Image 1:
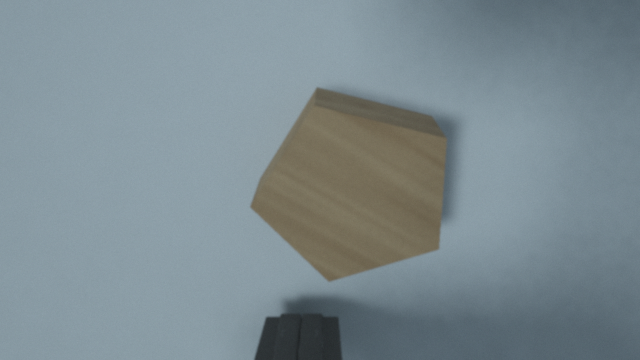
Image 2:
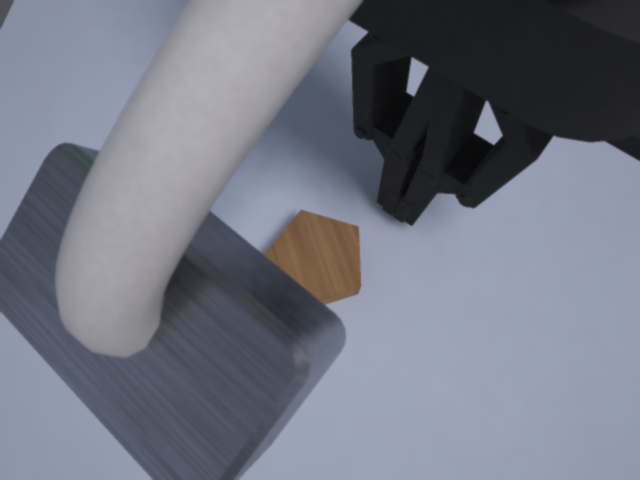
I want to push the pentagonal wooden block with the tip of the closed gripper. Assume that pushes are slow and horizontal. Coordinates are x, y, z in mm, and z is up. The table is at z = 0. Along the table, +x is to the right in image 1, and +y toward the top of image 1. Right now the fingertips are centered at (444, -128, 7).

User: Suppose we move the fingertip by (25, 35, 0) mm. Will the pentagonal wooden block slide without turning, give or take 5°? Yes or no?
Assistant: No
